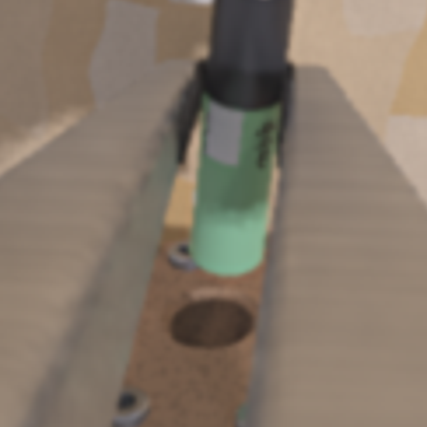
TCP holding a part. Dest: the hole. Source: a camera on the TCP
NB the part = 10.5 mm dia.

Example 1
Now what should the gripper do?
Swing the part's rear end 5.9 degrees left and 8.6 degrees farther from the camera, pivoting on its leading end. Move the part 2.4 mm left and 3.9 mm farther from the camera. Then push it straight in.

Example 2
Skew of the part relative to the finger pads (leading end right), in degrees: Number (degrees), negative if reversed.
-5.5

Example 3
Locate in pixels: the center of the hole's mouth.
(211, 317)

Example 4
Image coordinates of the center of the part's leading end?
(226, 251)

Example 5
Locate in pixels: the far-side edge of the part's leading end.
(225, 228)

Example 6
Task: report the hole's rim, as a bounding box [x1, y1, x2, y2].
[169, 292, 253, 344]

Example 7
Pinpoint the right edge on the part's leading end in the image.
(261, 252)

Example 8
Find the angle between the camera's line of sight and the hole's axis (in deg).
54.6 degrees

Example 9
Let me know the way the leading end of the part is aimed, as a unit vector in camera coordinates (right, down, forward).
[-0.12, 0.90, 0.42]

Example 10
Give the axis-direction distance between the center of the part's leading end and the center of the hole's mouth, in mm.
13.5 mm

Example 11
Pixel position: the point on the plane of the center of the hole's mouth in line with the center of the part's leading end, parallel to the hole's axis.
(227, 332)

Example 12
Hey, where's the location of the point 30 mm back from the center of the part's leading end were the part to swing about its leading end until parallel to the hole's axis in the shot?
(221, 55)
